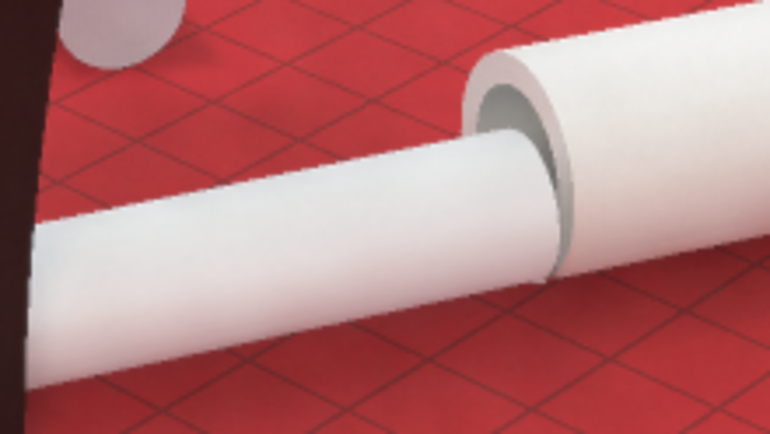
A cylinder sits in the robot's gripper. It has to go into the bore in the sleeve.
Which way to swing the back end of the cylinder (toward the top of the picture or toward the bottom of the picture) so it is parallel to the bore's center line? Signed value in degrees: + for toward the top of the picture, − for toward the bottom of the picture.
0
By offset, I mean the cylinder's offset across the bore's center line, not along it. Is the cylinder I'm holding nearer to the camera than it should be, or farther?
It's nearer than it should be.
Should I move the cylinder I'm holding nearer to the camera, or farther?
I should move it farther.
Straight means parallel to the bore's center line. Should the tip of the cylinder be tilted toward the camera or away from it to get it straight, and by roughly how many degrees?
Away from the camera, 2°
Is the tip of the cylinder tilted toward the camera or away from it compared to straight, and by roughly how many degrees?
Toward the camera, 2°
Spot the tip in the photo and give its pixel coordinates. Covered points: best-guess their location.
(522, 204)
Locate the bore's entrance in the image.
(516, 167)
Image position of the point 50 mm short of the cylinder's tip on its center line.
(168, 278)
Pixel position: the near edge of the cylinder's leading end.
(555, 198)
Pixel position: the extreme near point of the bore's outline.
(554, 158)
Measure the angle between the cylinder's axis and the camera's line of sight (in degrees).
65°
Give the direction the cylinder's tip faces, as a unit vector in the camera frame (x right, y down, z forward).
[0.95, -0.18, 0.25]
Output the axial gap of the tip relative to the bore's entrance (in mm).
1.3 mm
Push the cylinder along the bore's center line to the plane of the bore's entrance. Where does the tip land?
(531, 202)
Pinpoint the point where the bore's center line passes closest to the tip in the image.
(507, 168)
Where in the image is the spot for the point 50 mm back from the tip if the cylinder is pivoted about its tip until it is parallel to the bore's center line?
(171, 275)
